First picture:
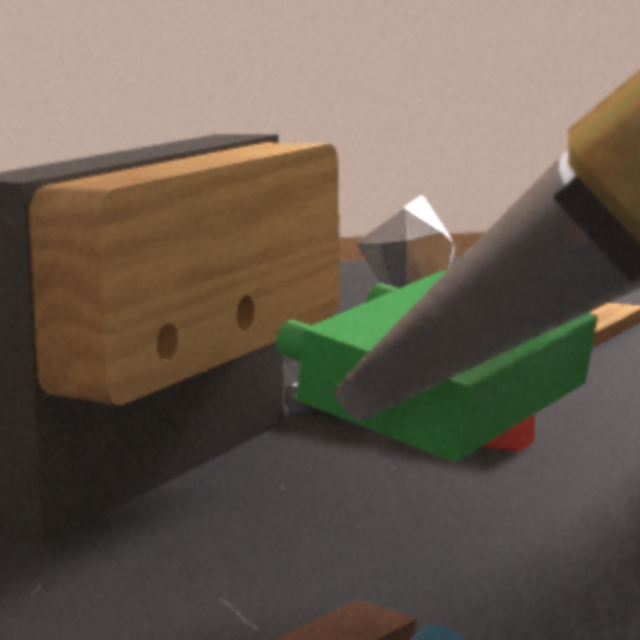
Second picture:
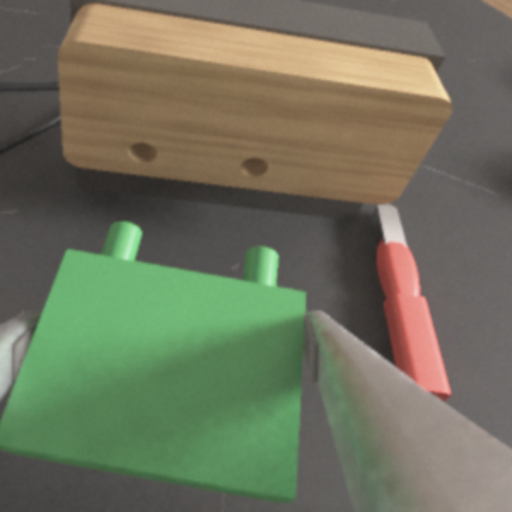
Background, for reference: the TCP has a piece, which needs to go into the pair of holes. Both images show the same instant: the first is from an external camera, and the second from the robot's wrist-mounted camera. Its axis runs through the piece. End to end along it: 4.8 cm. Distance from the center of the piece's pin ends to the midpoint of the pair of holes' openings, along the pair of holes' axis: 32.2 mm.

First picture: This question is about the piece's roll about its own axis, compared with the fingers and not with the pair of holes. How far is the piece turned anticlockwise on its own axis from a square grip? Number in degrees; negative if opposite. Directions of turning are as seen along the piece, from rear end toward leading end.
-6.1
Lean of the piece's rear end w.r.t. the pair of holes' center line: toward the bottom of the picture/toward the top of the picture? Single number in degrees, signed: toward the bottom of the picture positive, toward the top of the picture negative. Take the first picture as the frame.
11.5
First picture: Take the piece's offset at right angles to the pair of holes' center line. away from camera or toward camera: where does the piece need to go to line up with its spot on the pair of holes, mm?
away from camera, 1.3 mm
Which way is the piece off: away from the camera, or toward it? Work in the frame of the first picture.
toward
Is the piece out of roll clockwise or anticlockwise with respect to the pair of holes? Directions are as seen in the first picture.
Anticlockwise
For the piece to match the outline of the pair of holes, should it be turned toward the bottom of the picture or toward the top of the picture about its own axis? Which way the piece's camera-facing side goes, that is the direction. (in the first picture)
Up
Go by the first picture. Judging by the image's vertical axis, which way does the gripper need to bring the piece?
Down
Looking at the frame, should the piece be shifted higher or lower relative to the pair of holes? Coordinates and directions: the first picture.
Lower
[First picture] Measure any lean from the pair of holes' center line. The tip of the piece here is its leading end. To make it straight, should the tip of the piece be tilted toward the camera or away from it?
The tip should be tilted 3.4° toward the camera.
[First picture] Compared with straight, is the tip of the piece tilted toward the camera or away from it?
The tip is tilted 3.4° away from the camera.
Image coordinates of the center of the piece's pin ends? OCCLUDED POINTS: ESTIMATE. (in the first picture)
[330, 317]
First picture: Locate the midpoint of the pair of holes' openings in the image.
[208, 326]
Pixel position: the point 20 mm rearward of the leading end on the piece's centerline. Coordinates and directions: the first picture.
[409, 343]
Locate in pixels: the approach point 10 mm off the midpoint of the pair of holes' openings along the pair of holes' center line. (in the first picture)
[244, 330]
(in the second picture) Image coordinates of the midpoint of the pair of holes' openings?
[199, 160]
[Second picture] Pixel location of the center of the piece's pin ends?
[194, 240]
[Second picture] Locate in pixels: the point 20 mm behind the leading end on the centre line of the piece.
[177, 322]
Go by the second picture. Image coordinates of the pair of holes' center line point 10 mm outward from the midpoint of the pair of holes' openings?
[197, 185]
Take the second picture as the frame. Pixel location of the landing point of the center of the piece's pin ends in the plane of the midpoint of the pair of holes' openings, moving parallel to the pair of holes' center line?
[202, 148]
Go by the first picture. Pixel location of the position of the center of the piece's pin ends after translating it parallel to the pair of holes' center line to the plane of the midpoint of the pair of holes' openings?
[207, 304]
